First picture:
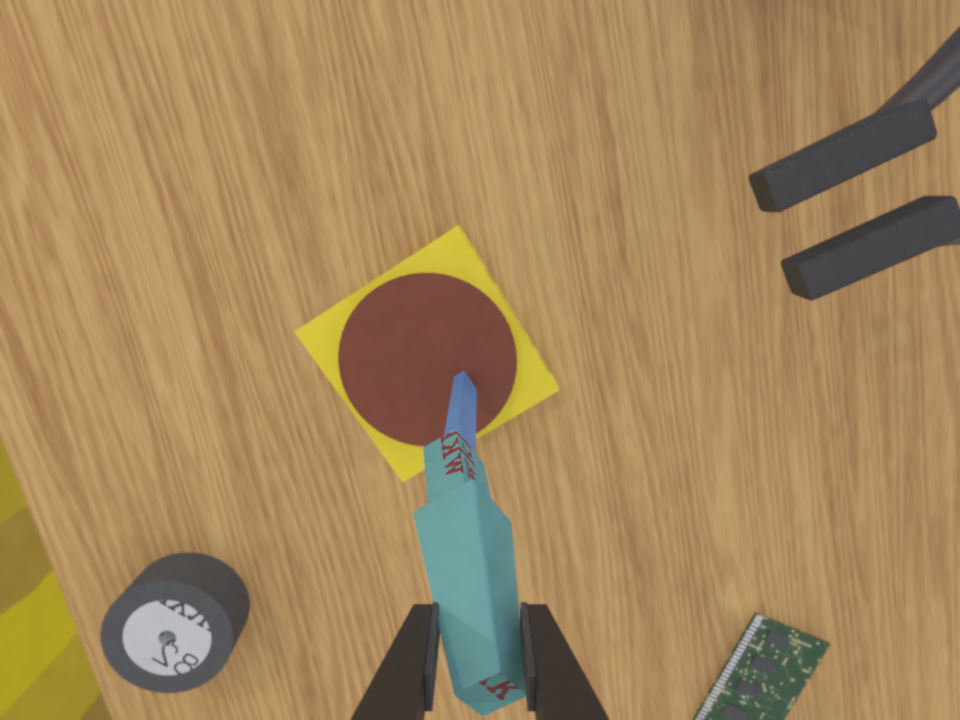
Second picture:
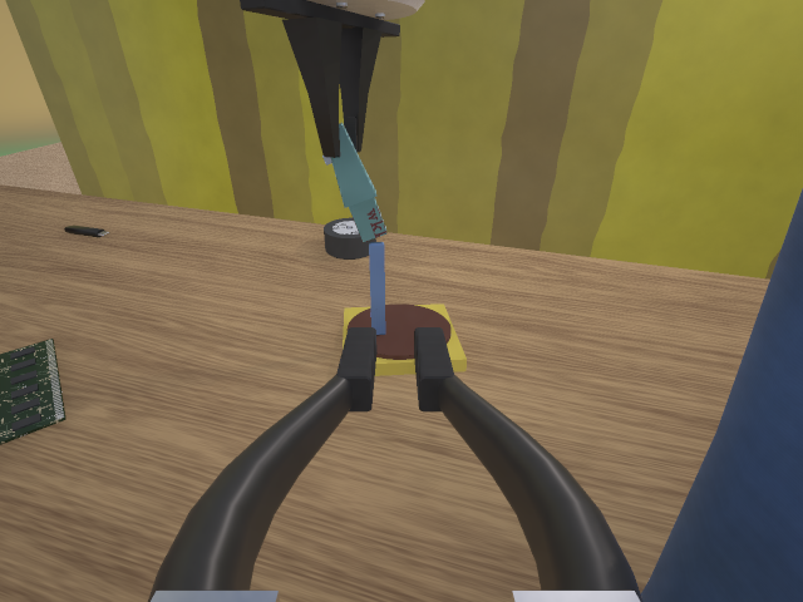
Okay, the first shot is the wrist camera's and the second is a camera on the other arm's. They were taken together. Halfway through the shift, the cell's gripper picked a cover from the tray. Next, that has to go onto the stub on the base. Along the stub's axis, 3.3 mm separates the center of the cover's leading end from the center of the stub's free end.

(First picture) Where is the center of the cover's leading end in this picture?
(453, 455)
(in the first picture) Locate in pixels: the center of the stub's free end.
(460, 444)
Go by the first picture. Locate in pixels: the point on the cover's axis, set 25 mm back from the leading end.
(464, 525)
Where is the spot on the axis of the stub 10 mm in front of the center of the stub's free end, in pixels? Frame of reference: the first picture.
(458, 458)
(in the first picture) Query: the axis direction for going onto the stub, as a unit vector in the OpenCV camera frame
[0.00, -0.24, 0.97]
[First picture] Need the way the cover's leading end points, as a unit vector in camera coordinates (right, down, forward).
[-0.14, -0.51, 0.85]
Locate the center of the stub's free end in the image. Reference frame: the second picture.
(376, 242)
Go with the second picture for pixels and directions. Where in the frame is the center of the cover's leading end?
(374, 235)
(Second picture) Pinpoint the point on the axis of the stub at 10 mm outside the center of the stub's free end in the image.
(376, 225)
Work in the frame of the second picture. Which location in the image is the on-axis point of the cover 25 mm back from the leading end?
(359, 195)
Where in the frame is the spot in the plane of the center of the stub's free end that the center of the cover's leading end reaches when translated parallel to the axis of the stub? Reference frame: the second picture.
(374, 241)
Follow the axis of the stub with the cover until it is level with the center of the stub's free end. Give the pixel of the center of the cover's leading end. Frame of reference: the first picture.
(454, 450)
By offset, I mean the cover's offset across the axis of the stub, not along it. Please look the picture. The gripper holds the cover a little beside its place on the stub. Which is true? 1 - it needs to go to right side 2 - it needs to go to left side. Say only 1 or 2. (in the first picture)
1
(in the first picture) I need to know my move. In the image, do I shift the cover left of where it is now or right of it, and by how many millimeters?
Right of it, 1.4 mm
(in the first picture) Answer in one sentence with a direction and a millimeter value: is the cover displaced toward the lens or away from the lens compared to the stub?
It is displaced 2.2 mm away from the lens.
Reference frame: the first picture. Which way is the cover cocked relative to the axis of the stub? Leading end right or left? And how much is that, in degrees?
10° left
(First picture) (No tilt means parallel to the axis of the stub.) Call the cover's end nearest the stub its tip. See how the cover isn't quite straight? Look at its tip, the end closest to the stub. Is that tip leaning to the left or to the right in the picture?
Left
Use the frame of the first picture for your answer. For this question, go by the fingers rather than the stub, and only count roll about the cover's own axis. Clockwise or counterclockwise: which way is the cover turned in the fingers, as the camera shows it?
counterclockwise
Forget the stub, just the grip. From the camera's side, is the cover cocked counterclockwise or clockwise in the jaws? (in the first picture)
counterclockwise
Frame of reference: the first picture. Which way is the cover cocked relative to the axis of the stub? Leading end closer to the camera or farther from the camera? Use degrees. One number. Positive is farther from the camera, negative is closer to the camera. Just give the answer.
-17
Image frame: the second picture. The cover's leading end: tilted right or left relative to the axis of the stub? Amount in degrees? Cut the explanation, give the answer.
19° right
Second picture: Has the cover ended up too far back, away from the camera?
Yes
